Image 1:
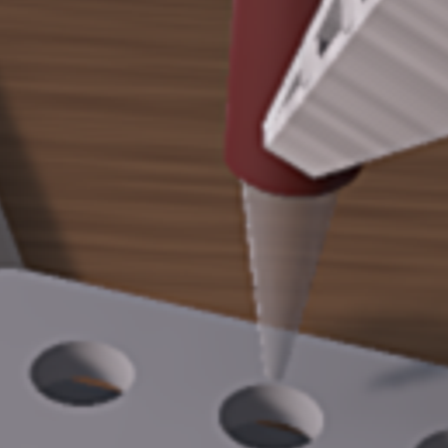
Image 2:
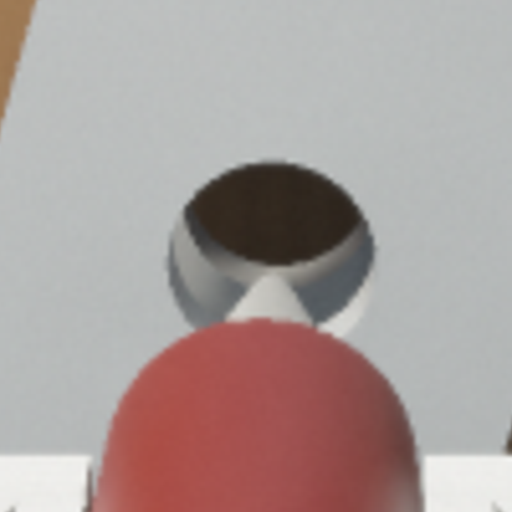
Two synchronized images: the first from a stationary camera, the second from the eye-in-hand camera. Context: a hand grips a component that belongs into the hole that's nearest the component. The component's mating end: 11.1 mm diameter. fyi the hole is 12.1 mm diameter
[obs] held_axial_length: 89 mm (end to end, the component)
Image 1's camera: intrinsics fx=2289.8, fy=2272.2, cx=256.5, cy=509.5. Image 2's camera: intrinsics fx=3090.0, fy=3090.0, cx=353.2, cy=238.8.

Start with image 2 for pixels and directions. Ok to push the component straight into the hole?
Yes. It's lined up and straight, so push it straight in.

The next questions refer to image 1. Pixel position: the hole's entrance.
[270, 417]

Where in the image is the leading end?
[274, 374]

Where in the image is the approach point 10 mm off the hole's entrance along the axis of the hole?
[276, 350]

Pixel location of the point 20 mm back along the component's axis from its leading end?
[286, 230]

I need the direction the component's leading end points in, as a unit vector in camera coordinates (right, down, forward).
[-0.06, 0.73, 0.68]

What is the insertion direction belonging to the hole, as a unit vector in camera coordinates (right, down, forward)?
[-0.06, 0.73, 0.68]

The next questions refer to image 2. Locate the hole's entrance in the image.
[272, 263]

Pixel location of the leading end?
[271, 294]

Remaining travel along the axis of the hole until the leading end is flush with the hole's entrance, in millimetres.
6.4 mm

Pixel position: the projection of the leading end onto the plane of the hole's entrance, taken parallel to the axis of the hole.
[274, 263]

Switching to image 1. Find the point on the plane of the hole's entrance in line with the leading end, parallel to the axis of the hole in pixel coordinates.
[270, 417]

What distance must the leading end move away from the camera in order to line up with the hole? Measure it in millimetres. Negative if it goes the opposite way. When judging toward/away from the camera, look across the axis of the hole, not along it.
-0.1

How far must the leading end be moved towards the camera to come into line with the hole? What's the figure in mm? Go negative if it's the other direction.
0.1
